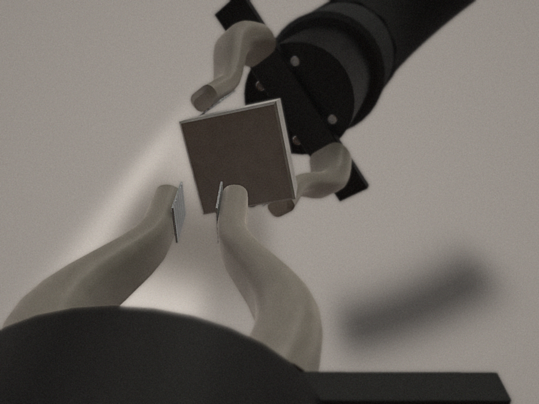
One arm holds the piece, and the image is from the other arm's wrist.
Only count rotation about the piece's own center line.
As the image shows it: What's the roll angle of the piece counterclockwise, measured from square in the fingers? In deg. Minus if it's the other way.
-23

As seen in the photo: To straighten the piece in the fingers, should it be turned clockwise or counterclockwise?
counterclockwise

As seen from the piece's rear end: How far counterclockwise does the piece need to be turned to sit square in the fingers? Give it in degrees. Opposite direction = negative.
-23

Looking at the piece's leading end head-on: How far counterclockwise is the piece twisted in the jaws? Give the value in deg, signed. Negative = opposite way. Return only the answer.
-23
